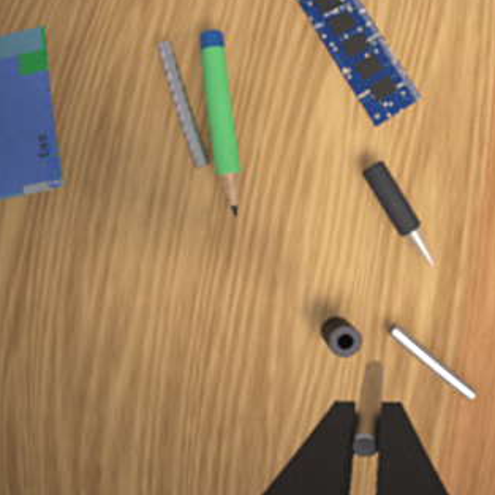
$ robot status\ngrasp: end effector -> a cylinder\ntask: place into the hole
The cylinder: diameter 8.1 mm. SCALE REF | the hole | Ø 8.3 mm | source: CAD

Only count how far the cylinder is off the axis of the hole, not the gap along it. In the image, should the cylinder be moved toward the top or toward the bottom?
Top
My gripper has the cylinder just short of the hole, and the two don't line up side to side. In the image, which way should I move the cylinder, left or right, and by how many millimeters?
Left, 2.7 mm
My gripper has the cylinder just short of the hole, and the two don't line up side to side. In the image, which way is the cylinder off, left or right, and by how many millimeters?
Right, 2.7 mm
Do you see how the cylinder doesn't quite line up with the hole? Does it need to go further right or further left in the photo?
It needs to go further left.
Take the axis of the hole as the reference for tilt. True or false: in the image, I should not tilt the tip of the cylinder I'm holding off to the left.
False
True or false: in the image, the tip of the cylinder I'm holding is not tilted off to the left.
True
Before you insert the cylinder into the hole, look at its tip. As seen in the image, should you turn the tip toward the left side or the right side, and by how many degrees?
The left side, 19 degrees
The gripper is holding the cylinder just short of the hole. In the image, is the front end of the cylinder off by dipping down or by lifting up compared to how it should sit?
up
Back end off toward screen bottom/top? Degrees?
Toward screen bottom, 2°
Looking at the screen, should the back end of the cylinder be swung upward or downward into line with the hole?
upward
